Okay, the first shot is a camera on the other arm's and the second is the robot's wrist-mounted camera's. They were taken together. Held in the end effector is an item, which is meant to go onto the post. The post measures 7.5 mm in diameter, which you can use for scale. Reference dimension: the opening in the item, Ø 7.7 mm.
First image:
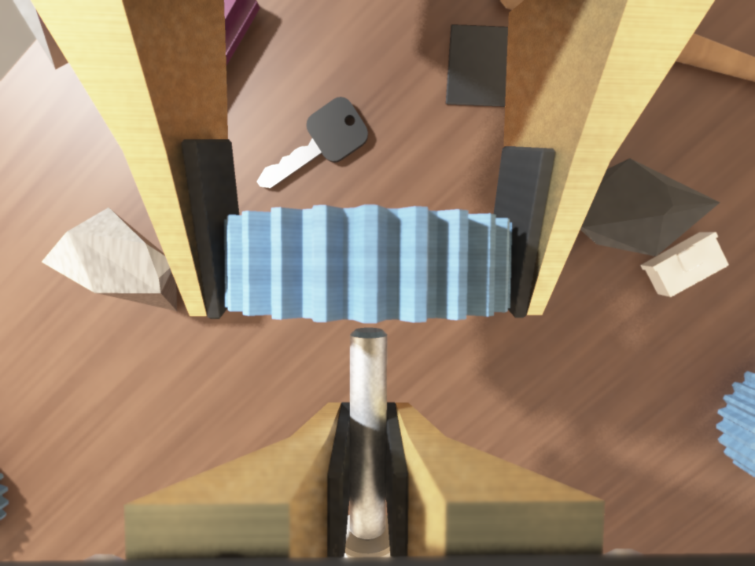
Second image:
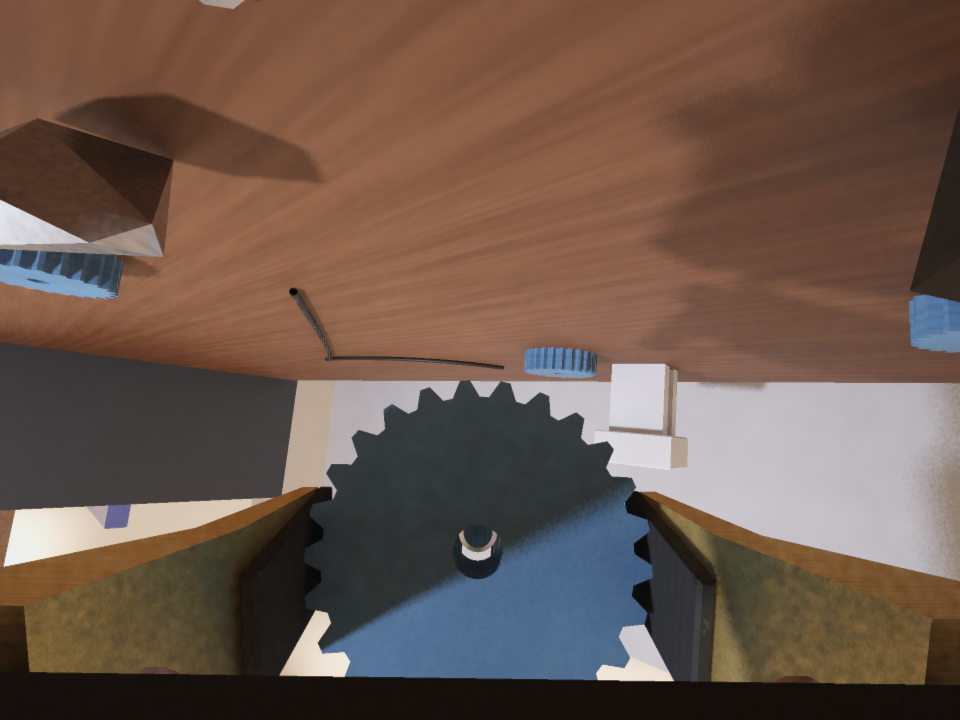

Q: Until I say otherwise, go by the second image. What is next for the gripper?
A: It's lined up and straight, so guide it straight on.
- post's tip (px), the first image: (368, 329)
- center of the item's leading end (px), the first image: (368, 302)
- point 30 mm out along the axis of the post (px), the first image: (369, 177)
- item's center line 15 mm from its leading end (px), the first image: (369, 226)
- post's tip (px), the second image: (478, 532)
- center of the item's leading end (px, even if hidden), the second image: (477, 537)
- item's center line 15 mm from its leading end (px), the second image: (477, 551)
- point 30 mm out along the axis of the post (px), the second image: (477, 565)
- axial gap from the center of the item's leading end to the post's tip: 5.5 mm
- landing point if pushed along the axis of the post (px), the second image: (477, 533)
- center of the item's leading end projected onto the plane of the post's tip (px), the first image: (368, 330)
